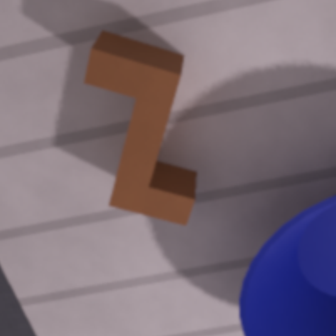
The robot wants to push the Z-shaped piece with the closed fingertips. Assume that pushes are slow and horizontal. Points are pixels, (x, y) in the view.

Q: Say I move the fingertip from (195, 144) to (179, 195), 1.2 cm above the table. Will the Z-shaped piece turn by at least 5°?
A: Yes.
